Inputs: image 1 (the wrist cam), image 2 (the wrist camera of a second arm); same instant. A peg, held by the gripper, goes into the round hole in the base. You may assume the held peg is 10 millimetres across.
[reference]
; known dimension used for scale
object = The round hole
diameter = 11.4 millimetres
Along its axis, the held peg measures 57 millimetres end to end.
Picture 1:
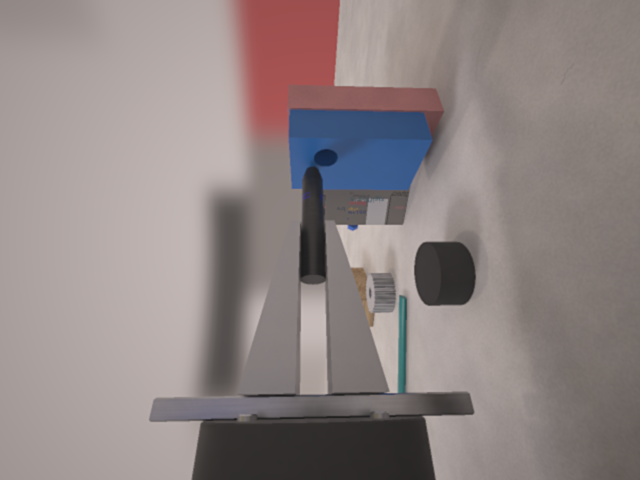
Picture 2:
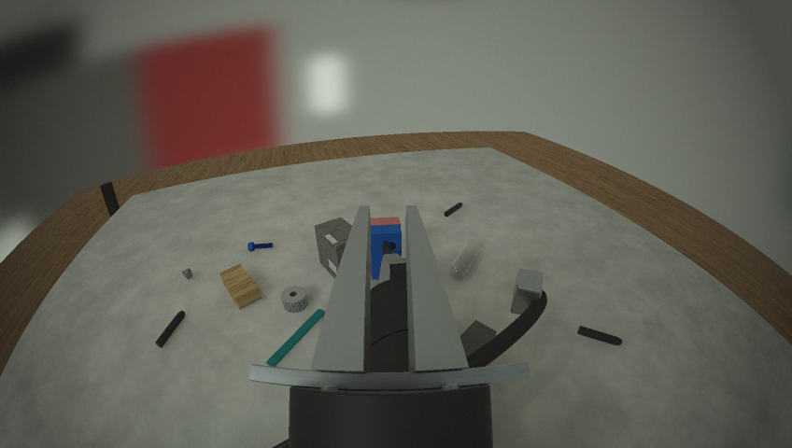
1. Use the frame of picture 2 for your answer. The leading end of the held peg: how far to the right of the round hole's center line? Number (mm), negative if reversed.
-5

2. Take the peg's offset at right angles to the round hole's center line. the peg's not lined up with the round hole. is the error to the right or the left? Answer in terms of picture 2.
to the left

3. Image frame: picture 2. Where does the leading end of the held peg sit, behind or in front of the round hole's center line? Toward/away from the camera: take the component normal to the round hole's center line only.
in front

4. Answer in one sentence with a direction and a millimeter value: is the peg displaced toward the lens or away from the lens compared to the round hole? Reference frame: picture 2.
It is displaced 7 mm toward the lens.

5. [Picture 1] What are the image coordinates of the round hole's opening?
(325, 158)

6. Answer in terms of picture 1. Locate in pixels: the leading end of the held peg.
(312, 171)

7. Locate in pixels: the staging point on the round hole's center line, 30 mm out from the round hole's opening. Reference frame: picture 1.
(328, 210)

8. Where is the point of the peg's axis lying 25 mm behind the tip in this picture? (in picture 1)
(312, 213)

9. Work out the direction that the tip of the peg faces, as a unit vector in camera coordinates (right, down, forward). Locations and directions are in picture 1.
[-0.02, -0.86, 0.50]

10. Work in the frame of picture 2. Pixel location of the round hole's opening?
(391, 246)

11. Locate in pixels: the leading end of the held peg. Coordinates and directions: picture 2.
(385, 243)

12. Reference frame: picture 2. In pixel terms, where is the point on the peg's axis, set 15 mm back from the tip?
(387, 250)

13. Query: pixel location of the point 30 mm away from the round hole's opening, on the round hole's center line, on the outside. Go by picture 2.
(393, 261)

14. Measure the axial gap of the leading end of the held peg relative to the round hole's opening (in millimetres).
3

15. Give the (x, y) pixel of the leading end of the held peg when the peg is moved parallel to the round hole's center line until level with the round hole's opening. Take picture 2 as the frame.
(385, 241)

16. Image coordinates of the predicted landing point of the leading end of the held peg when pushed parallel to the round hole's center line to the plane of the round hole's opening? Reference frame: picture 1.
(312, 167)

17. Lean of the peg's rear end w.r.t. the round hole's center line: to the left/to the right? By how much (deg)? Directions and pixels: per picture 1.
0°

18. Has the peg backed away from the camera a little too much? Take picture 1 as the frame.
Yes

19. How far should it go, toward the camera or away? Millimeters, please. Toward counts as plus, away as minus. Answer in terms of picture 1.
+6 mm
